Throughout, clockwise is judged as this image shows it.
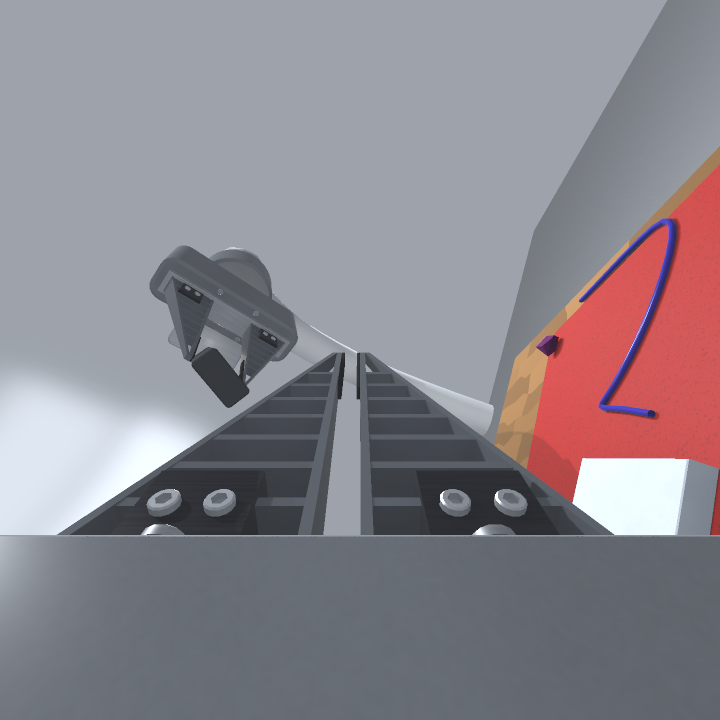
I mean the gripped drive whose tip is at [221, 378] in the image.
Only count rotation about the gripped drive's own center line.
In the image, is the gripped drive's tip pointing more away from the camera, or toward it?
toward
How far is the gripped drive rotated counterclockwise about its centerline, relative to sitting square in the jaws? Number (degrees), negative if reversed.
-24
